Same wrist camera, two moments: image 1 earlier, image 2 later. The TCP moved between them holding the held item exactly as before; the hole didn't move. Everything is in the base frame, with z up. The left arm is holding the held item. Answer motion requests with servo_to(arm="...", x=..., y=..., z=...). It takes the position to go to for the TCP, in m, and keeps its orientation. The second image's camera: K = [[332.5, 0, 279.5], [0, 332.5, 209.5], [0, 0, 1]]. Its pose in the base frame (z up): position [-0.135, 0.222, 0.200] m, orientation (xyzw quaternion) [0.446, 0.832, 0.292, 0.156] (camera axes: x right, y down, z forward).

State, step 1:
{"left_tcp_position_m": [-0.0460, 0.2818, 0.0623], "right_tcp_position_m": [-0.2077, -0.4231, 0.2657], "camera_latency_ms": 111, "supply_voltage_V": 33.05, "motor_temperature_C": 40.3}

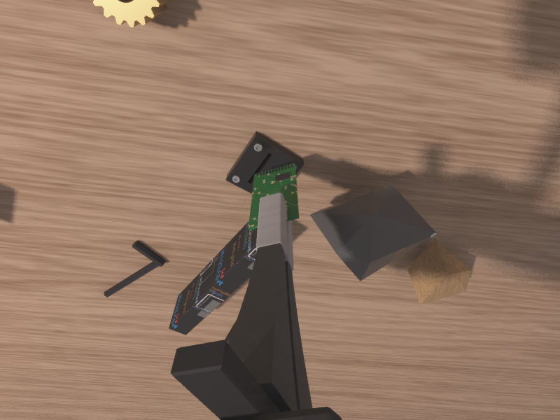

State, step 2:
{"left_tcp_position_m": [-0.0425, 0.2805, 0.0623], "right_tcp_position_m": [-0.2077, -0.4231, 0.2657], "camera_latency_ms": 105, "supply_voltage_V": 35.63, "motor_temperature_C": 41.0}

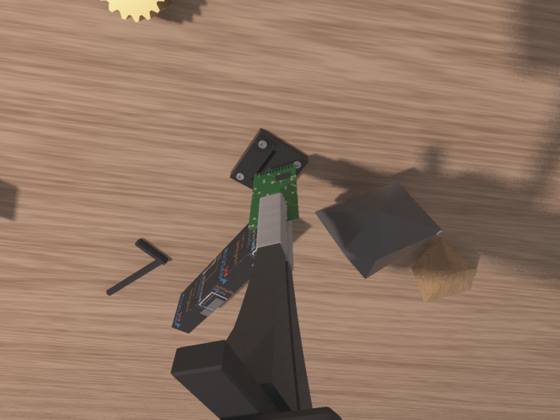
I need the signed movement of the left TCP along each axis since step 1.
[0.0035, -0.0013, 0.0000]

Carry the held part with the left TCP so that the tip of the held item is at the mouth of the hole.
servo_to(arm="left", x=-0.0327, y=0.2780, z=0.0468)

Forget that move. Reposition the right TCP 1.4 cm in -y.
servo_to(arm="right", x=-0.2077, y=-0.4371, z=0.2657)
